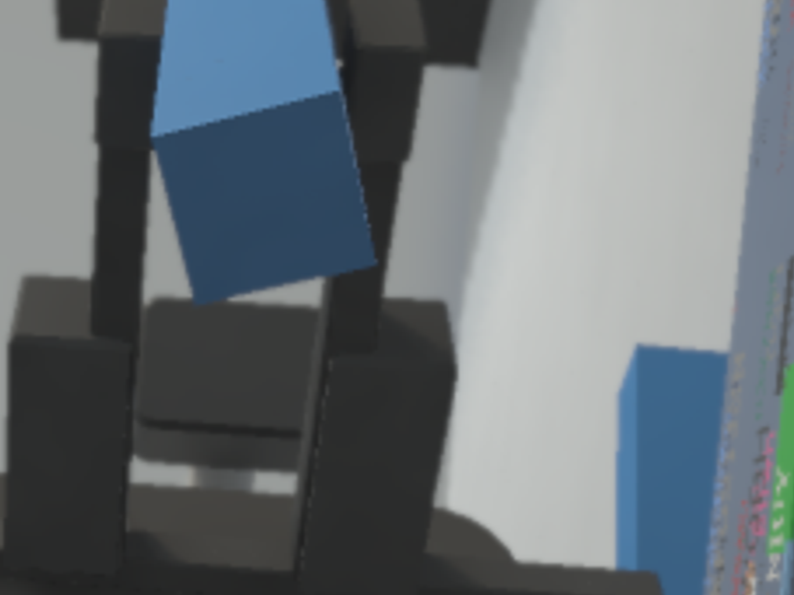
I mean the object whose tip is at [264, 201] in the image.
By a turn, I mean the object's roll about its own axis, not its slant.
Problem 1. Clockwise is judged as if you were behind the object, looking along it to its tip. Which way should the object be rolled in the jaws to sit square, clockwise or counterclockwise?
counterclockwise
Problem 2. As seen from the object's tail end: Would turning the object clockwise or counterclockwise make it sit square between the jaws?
counterclockwise
